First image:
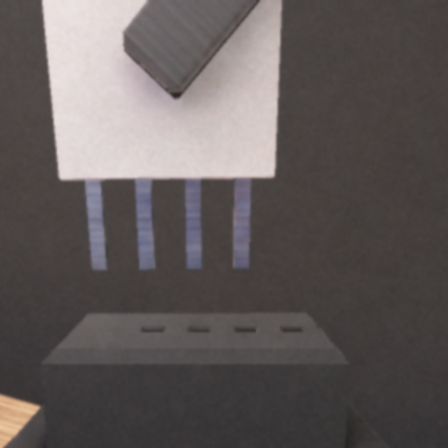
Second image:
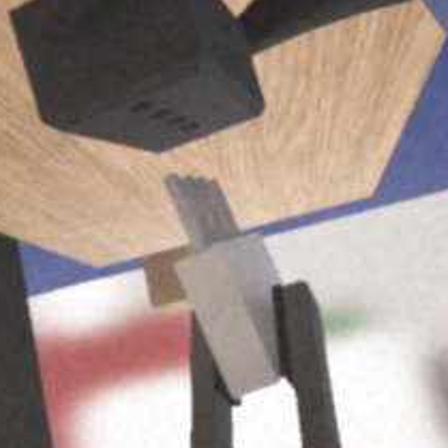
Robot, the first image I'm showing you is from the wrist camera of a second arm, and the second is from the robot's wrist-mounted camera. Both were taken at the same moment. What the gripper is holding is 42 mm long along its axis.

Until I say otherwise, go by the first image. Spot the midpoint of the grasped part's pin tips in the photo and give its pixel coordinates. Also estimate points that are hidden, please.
(170, 267)
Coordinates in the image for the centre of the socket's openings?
(223, 329)
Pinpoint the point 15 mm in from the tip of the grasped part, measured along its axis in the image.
(168, 176)
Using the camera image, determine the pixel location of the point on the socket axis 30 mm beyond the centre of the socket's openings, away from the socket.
(224, 146)
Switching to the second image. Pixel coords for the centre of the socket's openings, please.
(168, 118)
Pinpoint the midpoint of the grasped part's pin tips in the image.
(191, 178)
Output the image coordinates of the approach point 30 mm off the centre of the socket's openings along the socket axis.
(213, 272)
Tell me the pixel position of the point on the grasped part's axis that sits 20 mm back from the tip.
(231, 267)
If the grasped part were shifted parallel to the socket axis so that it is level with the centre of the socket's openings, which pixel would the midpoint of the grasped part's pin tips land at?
(177, 128)
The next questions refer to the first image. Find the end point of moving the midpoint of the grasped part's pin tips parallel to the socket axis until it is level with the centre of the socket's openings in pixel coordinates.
(171, 327)
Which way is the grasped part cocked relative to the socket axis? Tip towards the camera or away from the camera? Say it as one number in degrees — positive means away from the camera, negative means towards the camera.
+8
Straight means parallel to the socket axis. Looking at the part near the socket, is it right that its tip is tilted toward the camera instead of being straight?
No
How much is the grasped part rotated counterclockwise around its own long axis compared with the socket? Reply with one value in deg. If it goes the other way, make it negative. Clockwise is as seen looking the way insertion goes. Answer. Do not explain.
+1
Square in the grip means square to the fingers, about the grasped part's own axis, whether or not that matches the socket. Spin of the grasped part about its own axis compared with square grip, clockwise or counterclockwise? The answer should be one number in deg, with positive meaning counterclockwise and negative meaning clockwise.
+1
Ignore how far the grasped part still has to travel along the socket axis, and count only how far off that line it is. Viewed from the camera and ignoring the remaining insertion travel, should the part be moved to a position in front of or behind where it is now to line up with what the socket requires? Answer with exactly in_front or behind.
in_front
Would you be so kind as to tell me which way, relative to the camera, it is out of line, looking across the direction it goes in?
Away from the camera
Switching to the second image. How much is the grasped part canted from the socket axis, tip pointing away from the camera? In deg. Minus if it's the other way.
+2
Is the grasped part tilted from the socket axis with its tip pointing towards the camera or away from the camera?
Away
